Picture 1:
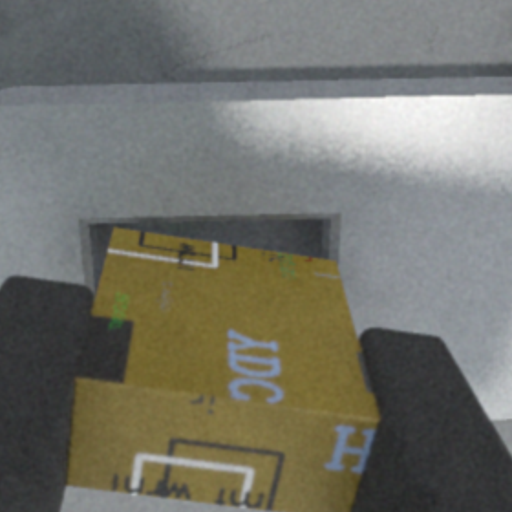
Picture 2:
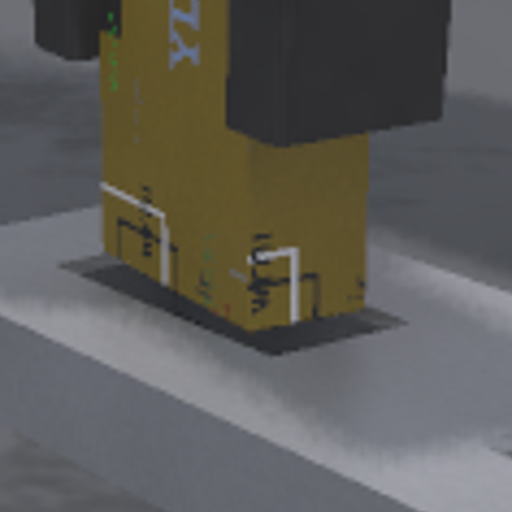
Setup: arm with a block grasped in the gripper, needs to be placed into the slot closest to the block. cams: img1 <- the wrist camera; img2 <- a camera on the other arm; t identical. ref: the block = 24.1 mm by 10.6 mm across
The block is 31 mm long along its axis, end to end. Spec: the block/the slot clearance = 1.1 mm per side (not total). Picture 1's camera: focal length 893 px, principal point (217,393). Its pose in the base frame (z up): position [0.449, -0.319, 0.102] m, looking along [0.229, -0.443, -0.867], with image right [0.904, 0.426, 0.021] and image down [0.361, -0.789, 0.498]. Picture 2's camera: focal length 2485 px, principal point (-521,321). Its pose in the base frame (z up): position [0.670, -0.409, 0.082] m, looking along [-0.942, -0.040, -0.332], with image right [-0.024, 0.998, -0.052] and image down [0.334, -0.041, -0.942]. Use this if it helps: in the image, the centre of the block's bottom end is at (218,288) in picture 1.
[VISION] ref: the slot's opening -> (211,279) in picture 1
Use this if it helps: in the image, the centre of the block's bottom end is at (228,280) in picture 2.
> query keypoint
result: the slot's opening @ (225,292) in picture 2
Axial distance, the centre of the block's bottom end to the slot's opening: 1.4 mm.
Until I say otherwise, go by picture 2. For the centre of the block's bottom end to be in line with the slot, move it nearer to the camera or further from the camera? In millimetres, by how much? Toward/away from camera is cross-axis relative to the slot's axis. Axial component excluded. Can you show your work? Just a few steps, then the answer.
Picture 2: leading end at (228,280), slot at (225,292)
Picture 1: leading end at (218,288), slot at (211,279)
Let g be the gap along the axis, d the offset away from picture 2's camera, and s the offset to the right in picture 2
s ≈ 0.2 mm
In picture 2 it looks 1.1 mm out along the axis: 0.95 g + 0.32 d = 1.1
In picture 1 it looks 1.0 mm out along the axis: 0.38 g - 0.62 d - 0.68 s = 1.0
Solving: g = 1.5 mm, d = -0.9 mm
=> further, 0.9 mm
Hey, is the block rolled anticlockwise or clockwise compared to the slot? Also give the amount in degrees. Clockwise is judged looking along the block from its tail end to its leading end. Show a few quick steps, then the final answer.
Across its leading end, its midline runs from (171,290) to (283,269)
Matched to the slot, that would run from (178,293) to (276,266)
So it's rolled about 10° clockwise
=> clockwise, 10°
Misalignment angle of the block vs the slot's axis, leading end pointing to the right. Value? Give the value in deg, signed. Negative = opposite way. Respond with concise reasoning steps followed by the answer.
Leading end at (228,280)
10 mm back along its center line: (228,167)
If it were straight, that would be at (233,167)
The difference has a component of 5.5 px to the left
At about 12.4 px/mm, that's 5.5 / 12.4 = 0.4 mm
Its tail end leans asin(0.4 / 10) = 2° that way, so its leading end points to the right
=> 2
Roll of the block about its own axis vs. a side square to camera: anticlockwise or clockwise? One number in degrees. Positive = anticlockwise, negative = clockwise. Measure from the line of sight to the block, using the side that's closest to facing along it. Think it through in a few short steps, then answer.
Across its leading end, its midline runs from (171,290) to (283,269)
Square to the camera, that would run from (163,280) to (293,279)
So it's rolled about 31° anticlockwise
=> 31
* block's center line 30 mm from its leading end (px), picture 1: (218,447)
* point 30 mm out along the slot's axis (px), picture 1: (216,420)
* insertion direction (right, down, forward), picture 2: [0.05, 0.94, 0.33]
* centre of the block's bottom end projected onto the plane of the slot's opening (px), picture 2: (227,296)
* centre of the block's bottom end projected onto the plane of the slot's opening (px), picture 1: (218,283)
